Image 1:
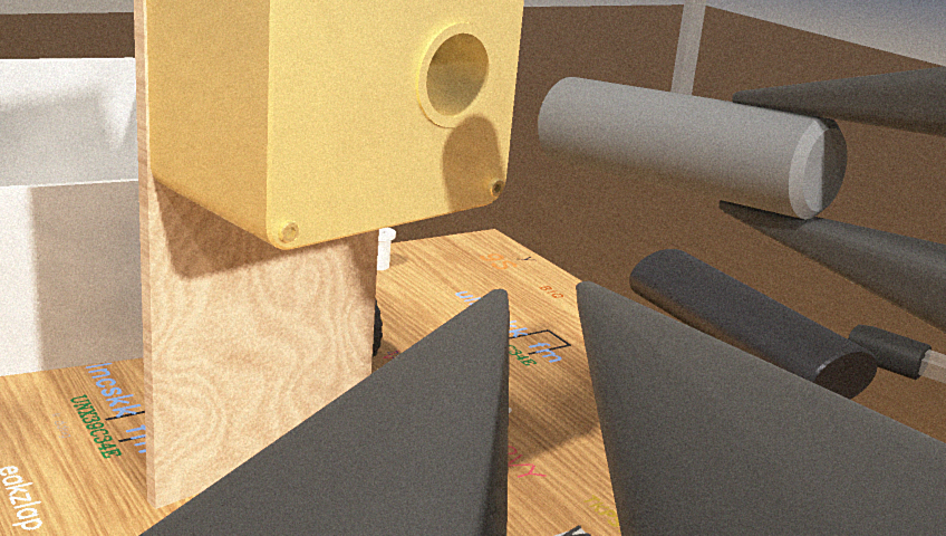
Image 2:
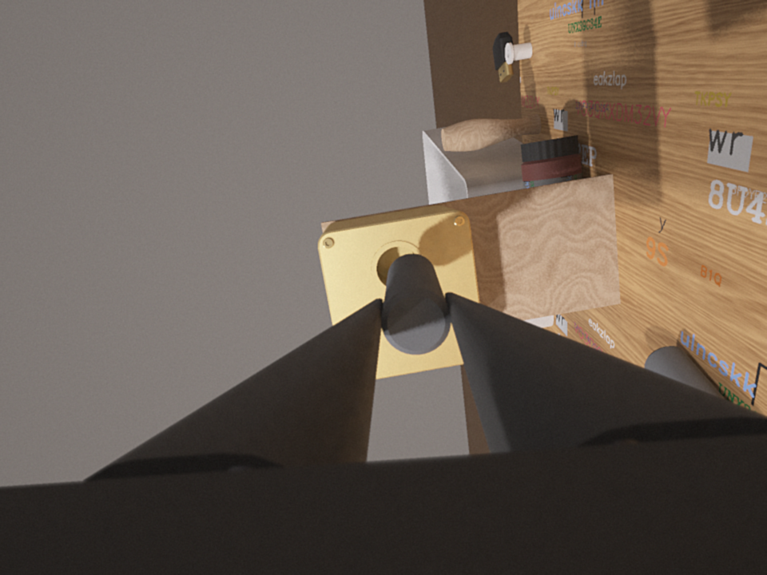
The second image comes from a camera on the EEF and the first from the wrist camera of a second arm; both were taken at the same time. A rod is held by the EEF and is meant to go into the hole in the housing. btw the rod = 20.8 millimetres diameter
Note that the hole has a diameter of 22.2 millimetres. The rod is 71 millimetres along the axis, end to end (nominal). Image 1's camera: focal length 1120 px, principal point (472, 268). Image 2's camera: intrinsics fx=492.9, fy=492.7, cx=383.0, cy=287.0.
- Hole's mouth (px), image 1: (458, 75)
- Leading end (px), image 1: (561, 119)
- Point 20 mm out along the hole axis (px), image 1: (512, 92)
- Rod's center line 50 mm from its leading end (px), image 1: (737, 153)
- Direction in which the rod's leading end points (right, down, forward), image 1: [-0.69, -0.23, 0.68]
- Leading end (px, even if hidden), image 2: (411, 276)
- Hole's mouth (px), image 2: (398, 268)
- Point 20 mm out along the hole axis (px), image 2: (402, 275)
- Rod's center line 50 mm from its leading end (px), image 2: (414, 305)
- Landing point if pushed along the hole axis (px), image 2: (404, 263)
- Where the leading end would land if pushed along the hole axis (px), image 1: (463, 87)
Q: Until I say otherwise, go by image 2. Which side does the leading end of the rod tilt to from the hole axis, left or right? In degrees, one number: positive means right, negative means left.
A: +5
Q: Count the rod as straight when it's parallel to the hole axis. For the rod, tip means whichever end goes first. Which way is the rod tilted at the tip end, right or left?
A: Right
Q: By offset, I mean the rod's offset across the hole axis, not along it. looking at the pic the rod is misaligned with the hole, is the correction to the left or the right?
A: to the left
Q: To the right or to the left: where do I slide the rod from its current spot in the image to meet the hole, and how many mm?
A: To the left, 2.9 mm
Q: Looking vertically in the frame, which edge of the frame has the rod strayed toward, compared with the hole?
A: The top edge
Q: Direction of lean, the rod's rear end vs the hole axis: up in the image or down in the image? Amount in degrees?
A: Down, 1 degree
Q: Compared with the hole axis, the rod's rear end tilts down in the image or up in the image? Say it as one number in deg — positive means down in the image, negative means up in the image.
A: +1
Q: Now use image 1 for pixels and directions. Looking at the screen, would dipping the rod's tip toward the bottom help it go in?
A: No
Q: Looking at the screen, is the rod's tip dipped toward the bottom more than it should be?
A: Yes
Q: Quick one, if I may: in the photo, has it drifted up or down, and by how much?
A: Down, 2.5 mm
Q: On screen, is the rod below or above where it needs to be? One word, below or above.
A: below
